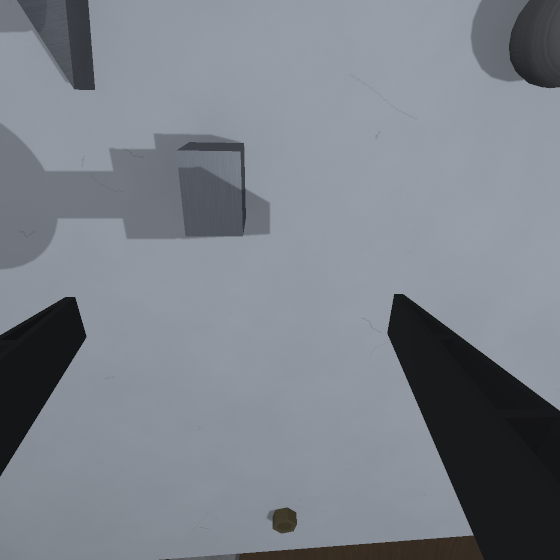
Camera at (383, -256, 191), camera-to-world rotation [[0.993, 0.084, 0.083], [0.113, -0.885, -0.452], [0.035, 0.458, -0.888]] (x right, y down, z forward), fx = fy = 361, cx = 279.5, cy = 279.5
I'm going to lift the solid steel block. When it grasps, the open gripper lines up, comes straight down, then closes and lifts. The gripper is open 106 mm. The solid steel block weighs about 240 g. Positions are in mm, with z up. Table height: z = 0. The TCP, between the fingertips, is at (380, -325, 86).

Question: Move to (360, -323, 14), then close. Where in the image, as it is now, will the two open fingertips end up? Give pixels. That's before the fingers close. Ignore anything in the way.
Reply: (103, 232) and (311, 232)

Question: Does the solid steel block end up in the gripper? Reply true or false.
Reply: true
